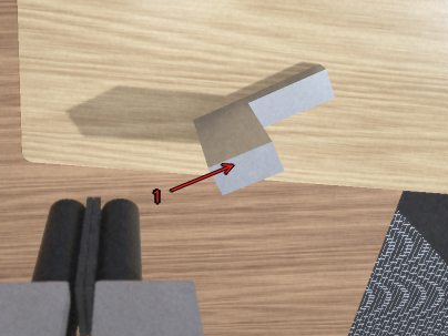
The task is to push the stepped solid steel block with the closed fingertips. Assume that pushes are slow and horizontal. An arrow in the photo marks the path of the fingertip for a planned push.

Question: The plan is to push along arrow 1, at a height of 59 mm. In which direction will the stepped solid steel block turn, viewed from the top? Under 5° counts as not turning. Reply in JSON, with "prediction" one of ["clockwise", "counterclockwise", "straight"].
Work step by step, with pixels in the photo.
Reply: The push goes from [171, 190] to [232, 165].
In the photo, it goes mostly right.
The center of mass is at [244, 134]. Projected to the push's height, it's at [254, 153].
The push's line passes through the center of mass.
Pushing right, through the center of mass, slides it with almost no turn.
Answer: {"prediction": "straight"}
